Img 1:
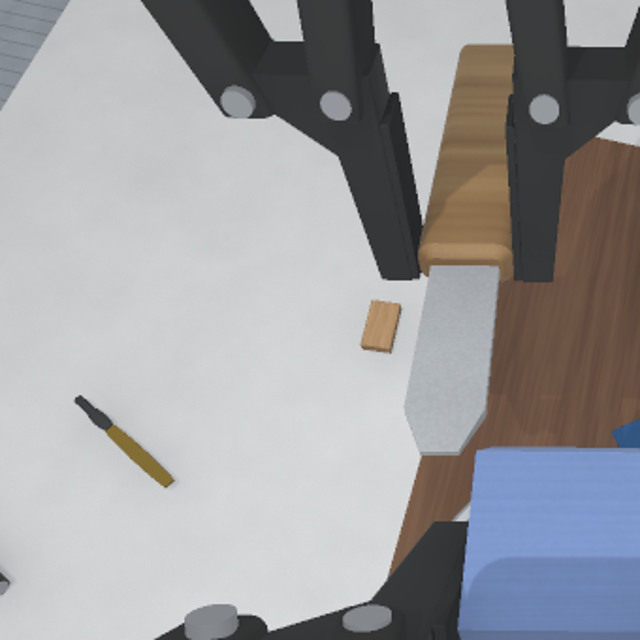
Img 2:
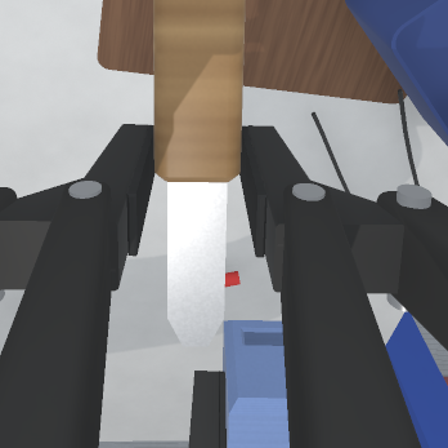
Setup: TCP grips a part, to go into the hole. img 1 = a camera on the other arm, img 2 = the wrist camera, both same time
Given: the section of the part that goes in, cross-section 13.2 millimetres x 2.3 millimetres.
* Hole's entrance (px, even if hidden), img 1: [567, 508]
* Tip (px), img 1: [439, 453]
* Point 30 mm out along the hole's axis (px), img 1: [568, 367]
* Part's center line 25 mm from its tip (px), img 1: [456, 336]
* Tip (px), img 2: [195, 344]
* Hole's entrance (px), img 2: [274, 336]
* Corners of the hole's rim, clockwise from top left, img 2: [243, 329], [302, 330], [306, 344], [245, 342]
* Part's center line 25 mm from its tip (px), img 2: [196, 249]
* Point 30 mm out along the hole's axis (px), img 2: [279, 229]
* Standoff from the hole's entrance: 5 mm
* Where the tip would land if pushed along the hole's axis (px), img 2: [195, 362]
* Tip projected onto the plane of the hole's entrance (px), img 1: [435, 480]
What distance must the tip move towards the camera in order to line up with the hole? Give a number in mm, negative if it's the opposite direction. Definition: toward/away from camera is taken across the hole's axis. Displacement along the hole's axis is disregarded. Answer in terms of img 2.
-10
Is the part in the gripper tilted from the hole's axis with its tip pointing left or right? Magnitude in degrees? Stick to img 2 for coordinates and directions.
0 degrees
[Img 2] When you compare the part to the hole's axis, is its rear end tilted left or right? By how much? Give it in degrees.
0 degrees
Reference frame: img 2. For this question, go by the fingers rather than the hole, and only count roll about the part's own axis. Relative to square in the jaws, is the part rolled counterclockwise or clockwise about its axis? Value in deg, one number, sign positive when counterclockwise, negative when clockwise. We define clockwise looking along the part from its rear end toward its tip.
0
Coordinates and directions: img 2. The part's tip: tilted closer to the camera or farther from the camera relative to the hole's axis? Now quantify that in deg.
0 degrees
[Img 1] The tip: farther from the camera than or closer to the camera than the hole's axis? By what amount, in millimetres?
6 mm closer
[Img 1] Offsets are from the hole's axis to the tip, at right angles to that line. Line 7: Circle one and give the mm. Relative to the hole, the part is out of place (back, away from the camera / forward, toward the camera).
Forward, toward the camera, 6 mm
